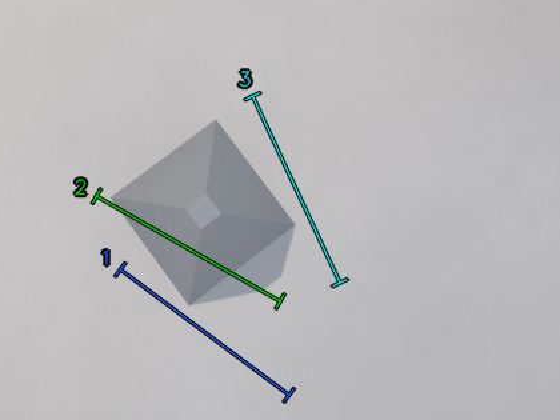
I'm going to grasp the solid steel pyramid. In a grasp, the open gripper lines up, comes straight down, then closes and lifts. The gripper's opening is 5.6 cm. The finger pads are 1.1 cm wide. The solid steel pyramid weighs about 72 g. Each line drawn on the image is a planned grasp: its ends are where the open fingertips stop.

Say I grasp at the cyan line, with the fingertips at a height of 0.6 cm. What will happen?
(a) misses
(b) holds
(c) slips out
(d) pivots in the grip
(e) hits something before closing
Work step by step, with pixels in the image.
Open fingertips: (252, 96) and (339, 282)
Way in: clear.
Between the pads: nothing. They close 0.4 cm short of it.
Answer: a
